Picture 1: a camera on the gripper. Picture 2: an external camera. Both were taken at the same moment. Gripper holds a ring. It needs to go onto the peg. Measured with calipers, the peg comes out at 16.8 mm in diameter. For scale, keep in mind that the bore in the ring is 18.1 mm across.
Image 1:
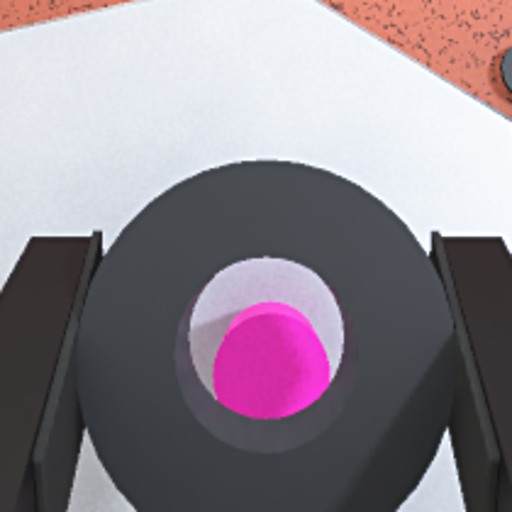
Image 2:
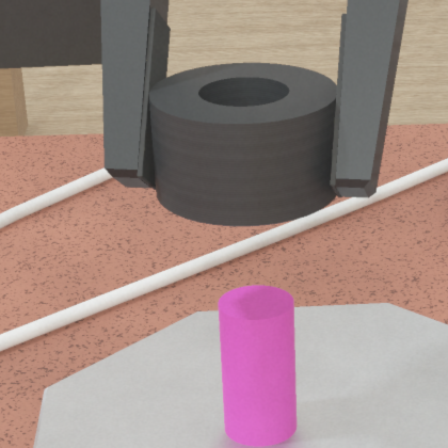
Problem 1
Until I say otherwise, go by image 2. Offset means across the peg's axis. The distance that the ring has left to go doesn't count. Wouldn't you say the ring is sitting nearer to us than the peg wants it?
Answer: Yes

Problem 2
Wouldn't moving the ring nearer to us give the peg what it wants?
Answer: No

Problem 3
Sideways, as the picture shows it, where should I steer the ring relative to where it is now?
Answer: Further right

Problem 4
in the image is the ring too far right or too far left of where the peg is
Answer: too far left

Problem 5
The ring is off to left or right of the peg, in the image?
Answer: Left
